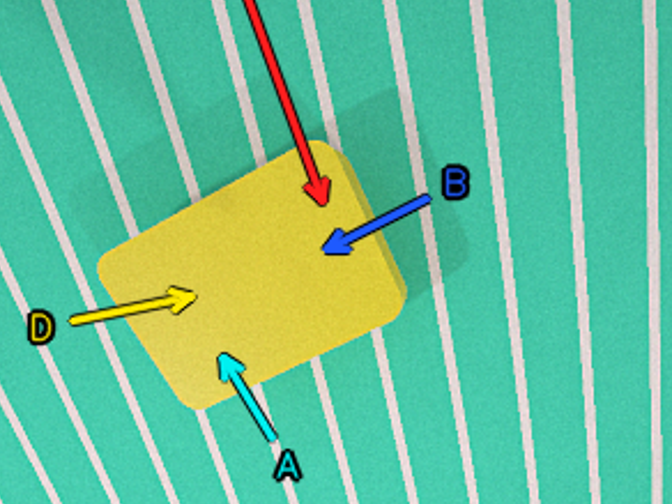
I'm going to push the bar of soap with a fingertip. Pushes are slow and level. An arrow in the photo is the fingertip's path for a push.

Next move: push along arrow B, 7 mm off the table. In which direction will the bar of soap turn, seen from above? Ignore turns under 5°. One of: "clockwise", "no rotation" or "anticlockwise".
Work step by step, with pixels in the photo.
The push goes from (426, 198) to (327, 249).
In the photo, it goes mostly left.
The center of mass is at (262, 283). Projected to the push's height, it's at (267, 281).
The push's line passes through the center of mass.
Pushing left, through the center of mass, slides it with almost no turn.
Answer: no rotation
